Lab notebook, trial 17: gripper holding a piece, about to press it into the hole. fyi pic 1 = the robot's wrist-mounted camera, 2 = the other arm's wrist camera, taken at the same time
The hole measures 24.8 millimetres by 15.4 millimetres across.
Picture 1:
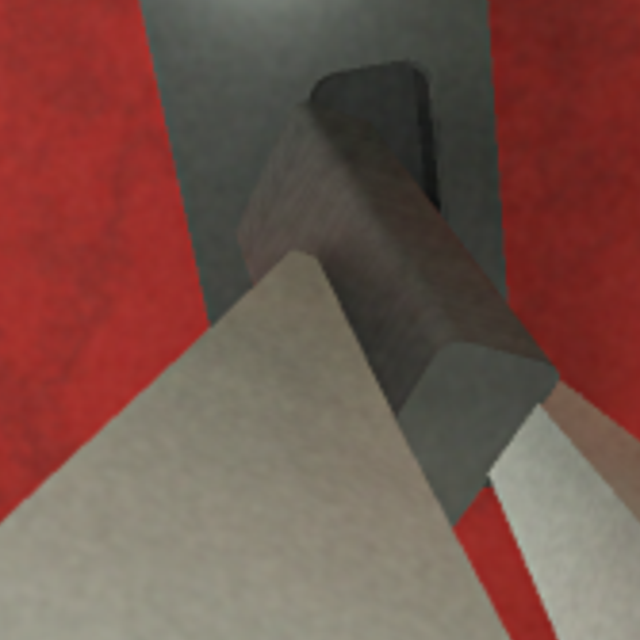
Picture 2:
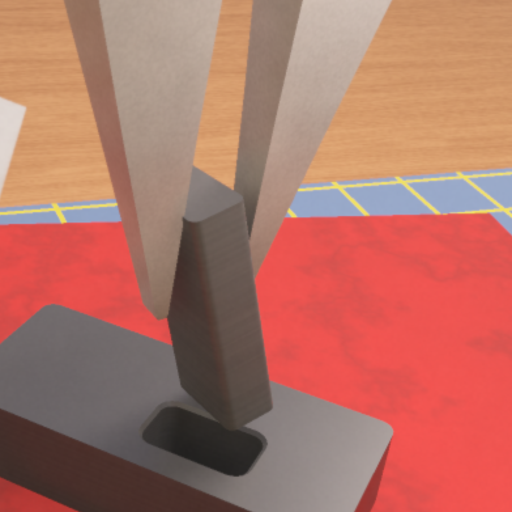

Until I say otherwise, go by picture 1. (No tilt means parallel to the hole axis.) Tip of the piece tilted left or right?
Left
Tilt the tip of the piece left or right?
Right
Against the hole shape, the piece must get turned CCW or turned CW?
CCW
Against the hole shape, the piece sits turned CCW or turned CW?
CW
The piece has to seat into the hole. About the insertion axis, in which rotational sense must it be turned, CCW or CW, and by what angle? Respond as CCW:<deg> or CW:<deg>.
CCW:32
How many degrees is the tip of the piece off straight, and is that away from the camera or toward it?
13°, toward the camera
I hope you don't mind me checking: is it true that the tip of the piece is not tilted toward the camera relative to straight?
No
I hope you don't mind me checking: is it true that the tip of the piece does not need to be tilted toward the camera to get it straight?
Yes
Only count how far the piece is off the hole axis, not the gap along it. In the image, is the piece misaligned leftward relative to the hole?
Yes
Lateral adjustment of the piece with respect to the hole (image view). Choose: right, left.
Right
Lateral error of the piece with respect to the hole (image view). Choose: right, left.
Left
